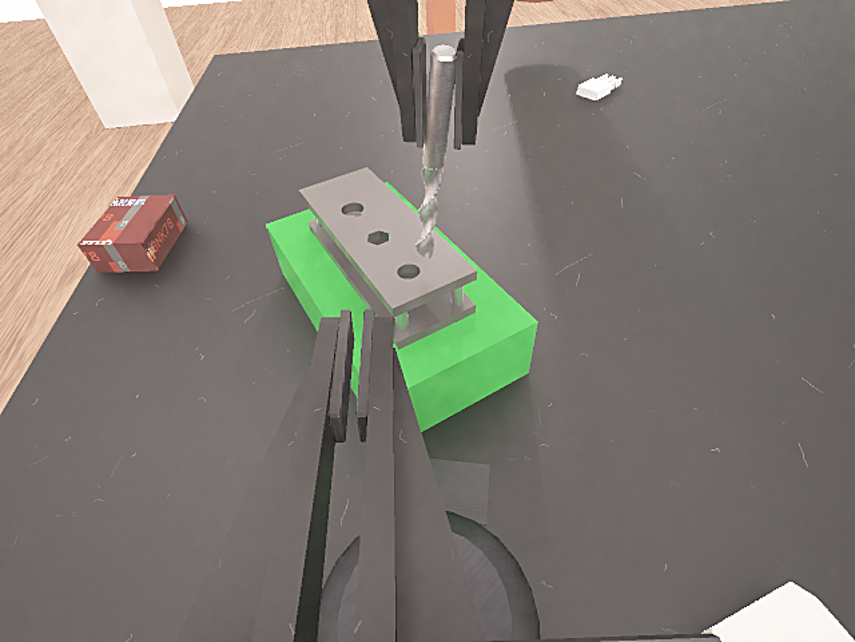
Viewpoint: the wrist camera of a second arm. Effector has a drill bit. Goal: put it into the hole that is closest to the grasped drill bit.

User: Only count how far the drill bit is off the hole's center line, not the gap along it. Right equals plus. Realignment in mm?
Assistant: -6.3 mm
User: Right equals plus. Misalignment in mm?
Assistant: 6.3 mm
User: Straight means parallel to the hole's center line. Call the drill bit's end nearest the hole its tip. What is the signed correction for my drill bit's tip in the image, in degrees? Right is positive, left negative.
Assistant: 6°
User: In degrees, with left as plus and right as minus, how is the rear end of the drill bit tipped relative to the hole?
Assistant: -6°
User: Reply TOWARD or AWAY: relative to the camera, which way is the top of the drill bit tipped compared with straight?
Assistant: TOWARD
